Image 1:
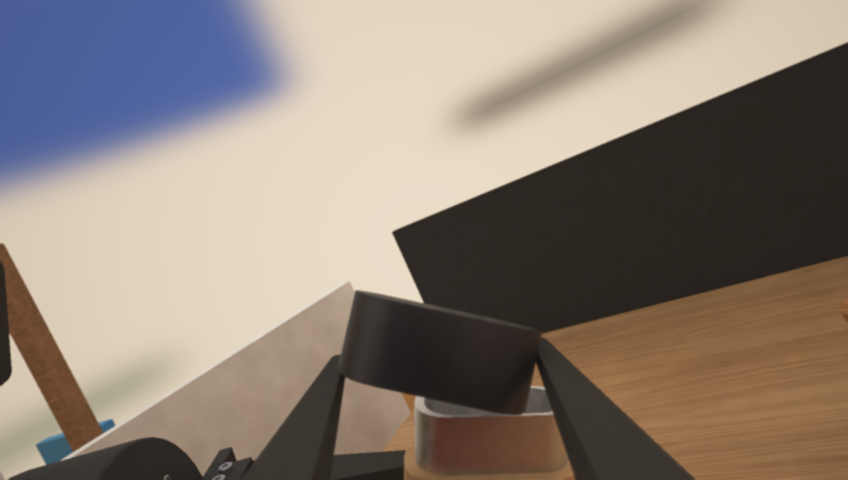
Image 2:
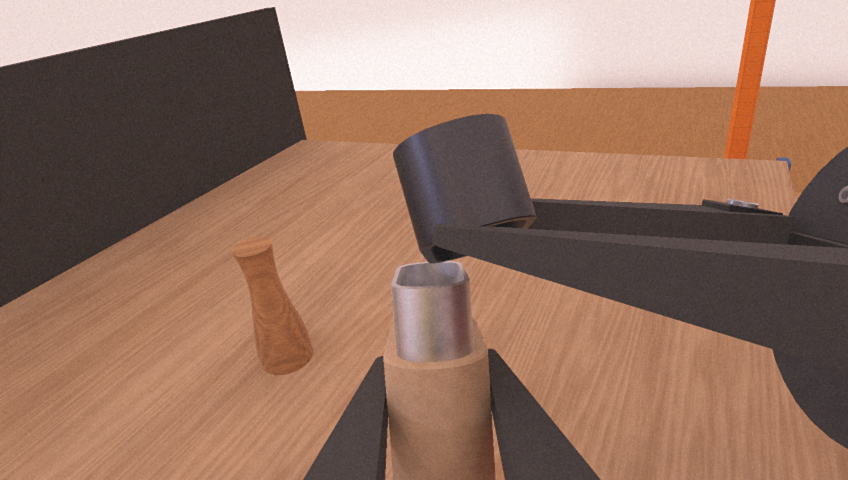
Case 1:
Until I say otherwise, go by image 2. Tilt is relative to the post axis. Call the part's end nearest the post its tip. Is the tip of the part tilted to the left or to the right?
The tip is tilted to the right.

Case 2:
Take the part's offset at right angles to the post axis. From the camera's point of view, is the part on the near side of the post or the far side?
The near side.

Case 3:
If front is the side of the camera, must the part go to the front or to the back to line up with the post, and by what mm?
To the back, 19 mm.

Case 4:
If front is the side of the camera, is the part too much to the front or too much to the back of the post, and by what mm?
Too much to the front, 19 mm.

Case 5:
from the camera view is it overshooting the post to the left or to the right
to the right

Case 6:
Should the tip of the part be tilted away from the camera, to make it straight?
Yes
